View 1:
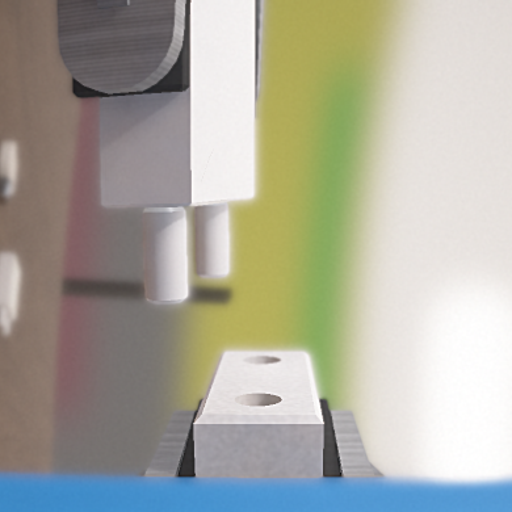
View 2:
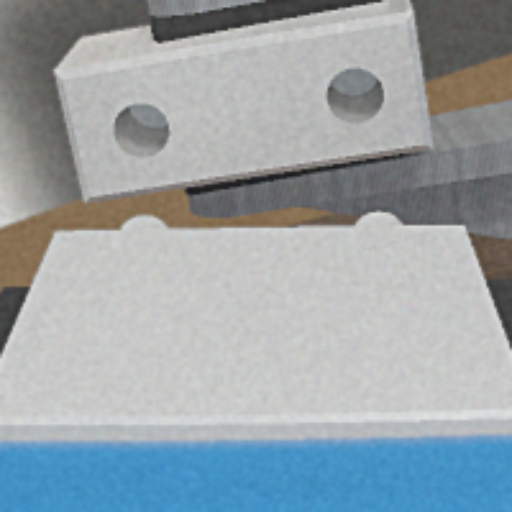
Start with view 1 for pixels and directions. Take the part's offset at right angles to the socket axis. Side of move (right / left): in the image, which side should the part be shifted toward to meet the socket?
Right
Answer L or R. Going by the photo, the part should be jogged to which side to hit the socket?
R
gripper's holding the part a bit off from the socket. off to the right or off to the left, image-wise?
to the left
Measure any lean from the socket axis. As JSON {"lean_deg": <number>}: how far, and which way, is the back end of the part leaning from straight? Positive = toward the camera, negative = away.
{"lean_deg": 1.9}
